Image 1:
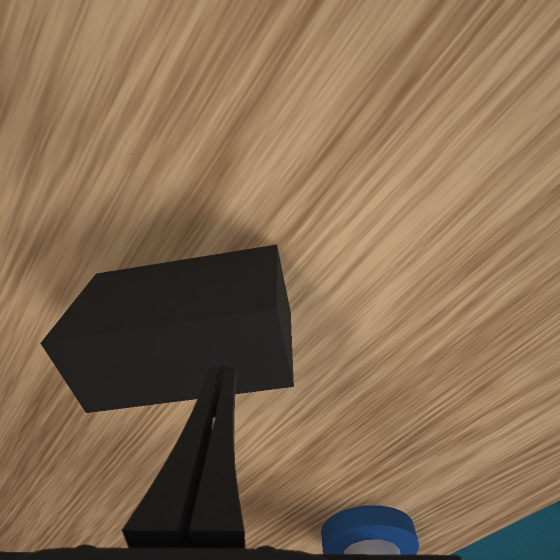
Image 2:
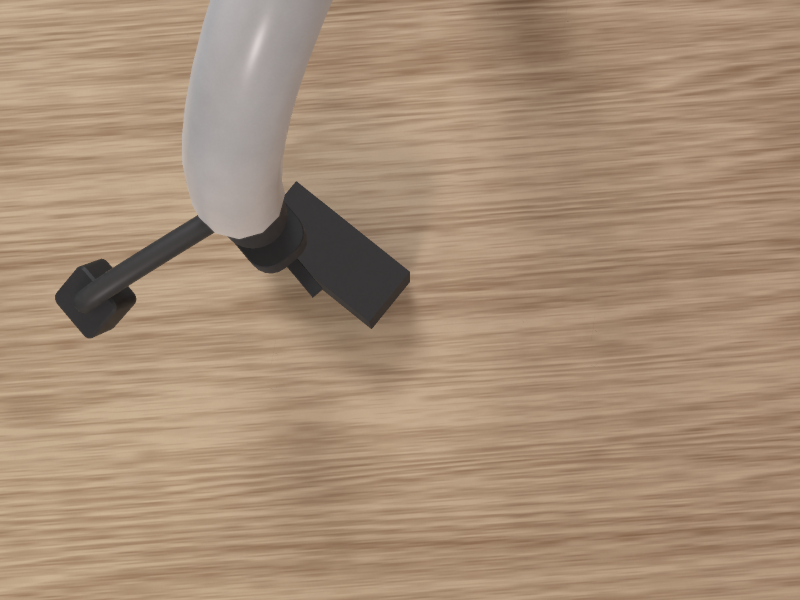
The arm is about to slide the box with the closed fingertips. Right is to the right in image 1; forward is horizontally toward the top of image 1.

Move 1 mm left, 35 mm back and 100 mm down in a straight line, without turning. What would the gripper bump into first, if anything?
The box
